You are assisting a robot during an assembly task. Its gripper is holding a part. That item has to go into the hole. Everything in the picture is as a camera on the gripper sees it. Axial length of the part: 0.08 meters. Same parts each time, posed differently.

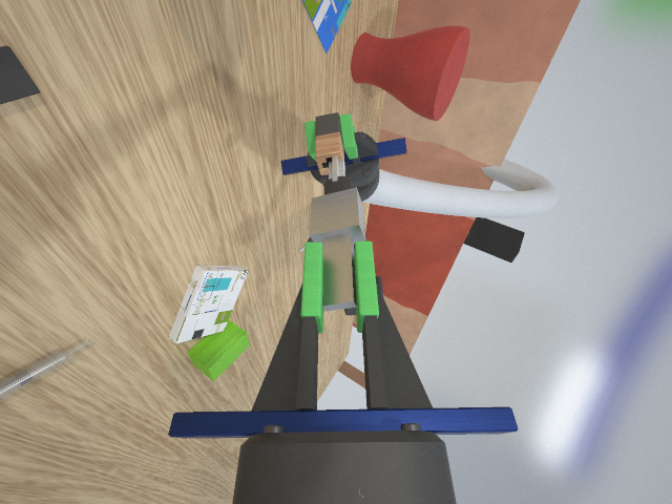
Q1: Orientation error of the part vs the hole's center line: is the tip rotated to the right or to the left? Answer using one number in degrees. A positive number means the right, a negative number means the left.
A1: +1
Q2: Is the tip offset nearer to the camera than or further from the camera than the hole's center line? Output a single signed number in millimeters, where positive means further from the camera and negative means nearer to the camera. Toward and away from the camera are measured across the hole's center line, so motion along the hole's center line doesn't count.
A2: -2
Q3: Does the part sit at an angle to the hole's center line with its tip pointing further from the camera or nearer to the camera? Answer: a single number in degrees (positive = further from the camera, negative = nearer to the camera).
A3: +1
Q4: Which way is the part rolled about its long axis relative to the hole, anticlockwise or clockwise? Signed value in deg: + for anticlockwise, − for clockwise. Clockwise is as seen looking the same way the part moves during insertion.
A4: +7
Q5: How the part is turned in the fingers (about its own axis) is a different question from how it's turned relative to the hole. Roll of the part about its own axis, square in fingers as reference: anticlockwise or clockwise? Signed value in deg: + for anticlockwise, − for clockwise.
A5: +17
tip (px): (336, 162)
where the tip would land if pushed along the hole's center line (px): (336, 161)

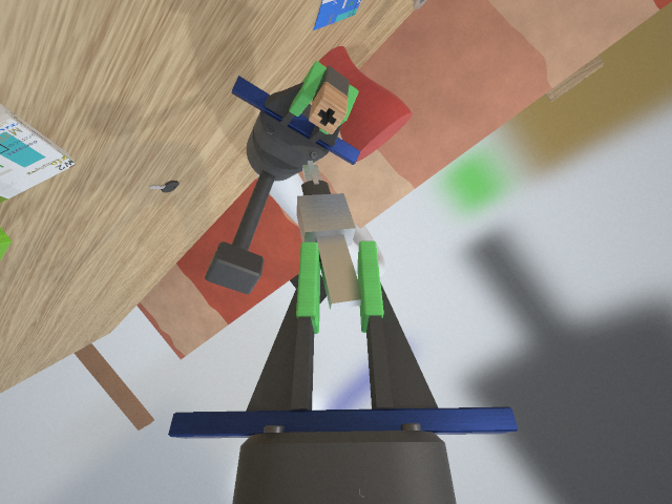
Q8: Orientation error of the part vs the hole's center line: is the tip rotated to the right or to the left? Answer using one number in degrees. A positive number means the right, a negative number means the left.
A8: -16
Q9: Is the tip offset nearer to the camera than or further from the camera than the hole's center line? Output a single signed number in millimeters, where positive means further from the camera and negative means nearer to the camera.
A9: +24
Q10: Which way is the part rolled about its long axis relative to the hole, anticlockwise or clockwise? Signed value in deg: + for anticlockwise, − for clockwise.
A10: +26
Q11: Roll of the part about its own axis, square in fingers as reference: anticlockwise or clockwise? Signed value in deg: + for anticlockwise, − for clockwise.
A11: -9
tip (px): (309, 166)
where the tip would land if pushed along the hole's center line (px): (311, 157)

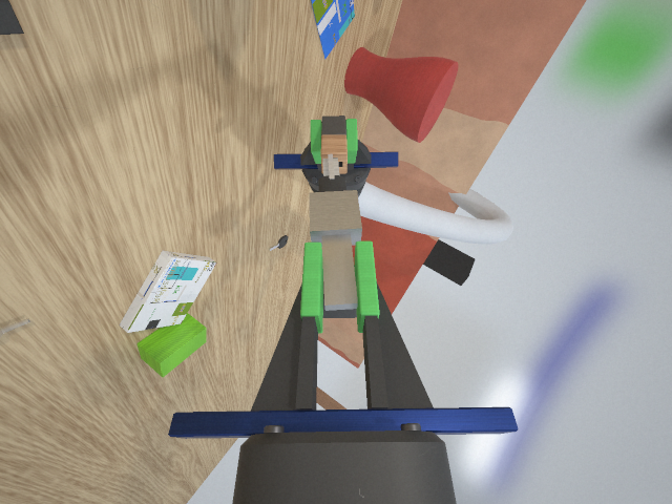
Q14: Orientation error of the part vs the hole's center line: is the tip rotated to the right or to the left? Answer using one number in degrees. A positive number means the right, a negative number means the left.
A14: -3
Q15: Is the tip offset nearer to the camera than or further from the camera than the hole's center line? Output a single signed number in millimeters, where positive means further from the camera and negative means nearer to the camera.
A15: -5
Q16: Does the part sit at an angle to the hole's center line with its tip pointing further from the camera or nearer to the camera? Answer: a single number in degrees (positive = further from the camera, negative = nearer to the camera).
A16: -2
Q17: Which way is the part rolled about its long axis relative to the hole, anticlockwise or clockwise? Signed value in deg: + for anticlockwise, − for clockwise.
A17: +1
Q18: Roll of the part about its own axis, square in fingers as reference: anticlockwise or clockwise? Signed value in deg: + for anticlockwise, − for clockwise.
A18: 0
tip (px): (330, 159)
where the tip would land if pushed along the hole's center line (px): (330, 157)

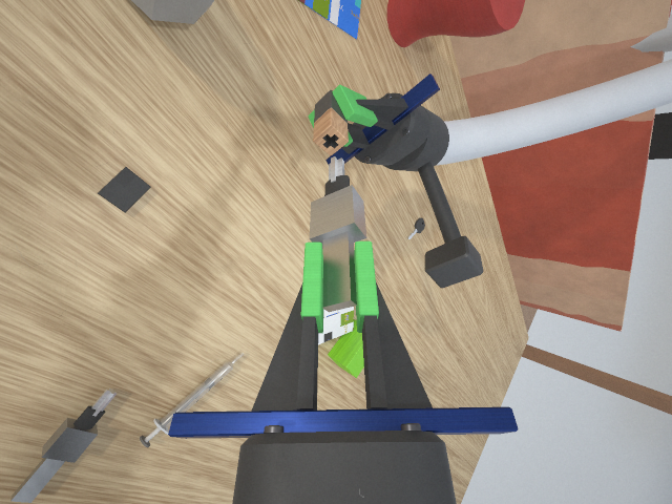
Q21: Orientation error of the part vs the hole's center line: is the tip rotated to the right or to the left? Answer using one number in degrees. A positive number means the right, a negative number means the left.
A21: 0
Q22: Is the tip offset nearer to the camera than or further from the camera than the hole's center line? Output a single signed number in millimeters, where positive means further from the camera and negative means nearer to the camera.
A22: +5
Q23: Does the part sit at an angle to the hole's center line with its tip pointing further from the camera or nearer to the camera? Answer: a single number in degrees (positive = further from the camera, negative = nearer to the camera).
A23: 0
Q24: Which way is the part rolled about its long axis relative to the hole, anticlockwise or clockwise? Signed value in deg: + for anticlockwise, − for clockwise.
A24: -14
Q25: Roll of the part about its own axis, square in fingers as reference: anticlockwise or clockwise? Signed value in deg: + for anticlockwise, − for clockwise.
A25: +28
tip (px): (336, 162)
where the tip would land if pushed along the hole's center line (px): (336, 149)

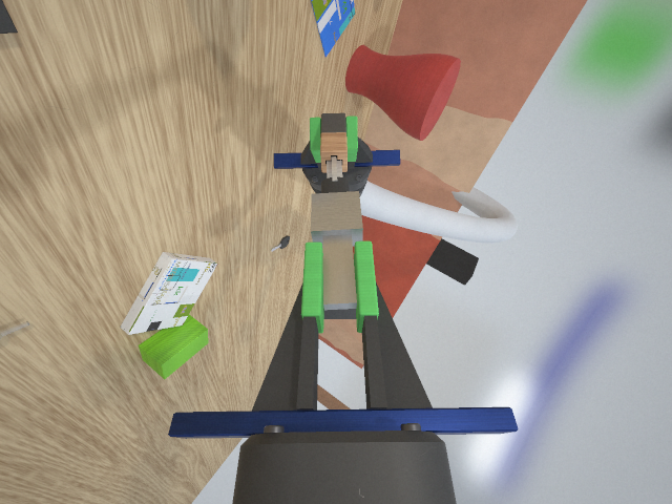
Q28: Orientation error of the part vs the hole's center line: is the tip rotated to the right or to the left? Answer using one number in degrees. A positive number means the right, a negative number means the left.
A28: -1
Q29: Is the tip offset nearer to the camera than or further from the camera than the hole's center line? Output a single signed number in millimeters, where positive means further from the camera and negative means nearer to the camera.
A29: 0
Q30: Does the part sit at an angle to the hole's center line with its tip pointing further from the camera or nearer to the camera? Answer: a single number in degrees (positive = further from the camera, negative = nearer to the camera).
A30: 0
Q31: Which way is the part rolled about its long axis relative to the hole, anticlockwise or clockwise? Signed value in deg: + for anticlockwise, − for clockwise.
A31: +2
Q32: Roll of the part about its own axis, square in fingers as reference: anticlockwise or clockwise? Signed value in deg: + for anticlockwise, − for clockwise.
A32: +2
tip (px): (334, 162)
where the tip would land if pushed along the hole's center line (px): (334, 162)

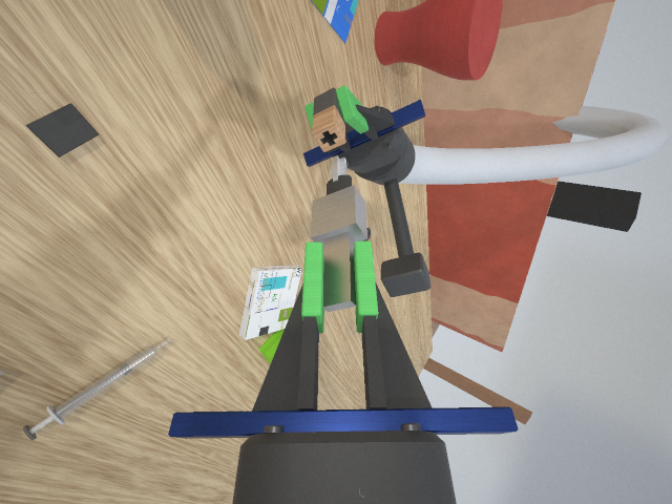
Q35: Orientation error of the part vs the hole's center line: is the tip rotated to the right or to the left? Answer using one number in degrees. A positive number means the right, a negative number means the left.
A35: +1
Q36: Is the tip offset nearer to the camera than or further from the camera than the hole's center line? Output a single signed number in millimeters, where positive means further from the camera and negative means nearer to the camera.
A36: +5
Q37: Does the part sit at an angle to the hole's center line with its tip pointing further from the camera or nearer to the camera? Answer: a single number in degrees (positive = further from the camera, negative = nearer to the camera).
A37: 0
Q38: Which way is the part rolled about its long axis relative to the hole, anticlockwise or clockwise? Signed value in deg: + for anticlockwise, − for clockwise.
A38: +1
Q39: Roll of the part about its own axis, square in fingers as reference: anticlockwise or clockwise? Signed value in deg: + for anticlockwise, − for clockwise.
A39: +27
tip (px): (338, 161)
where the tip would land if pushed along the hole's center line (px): (338, 146)

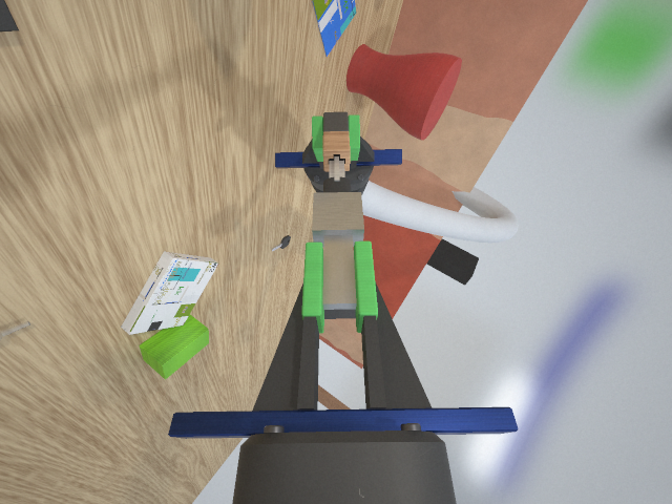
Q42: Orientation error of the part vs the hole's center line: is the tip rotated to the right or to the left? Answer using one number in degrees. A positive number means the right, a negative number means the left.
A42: 0
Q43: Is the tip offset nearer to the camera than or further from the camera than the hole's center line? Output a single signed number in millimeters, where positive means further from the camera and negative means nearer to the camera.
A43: 0
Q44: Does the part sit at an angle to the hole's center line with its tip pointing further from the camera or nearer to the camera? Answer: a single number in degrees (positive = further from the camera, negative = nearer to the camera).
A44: 0
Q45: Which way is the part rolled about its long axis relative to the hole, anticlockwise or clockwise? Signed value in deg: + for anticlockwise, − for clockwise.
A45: 0
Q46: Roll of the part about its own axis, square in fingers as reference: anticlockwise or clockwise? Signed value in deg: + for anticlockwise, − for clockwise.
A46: 0
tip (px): (336, 162)
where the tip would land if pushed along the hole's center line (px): (336, 162)

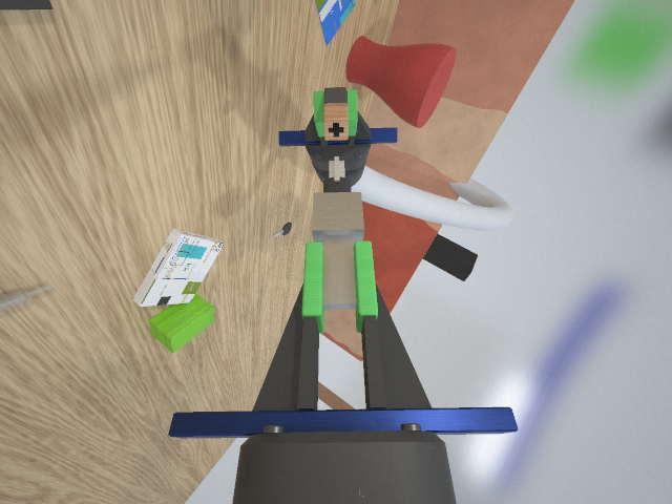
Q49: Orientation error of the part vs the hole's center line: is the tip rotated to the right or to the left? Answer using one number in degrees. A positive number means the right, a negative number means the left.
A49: 0
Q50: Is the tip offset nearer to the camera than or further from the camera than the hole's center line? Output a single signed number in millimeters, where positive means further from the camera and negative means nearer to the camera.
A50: 0
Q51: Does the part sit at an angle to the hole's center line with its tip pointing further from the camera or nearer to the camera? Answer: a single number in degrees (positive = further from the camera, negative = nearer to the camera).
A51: 0
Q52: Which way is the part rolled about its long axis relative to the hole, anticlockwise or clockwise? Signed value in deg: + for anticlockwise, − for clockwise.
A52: 0
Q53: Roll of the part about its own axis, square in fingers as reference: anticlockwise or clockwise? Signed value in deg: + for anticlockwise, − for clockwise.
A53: 0
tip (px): (336, 162)
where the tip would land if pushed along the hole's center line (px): (336, 130)
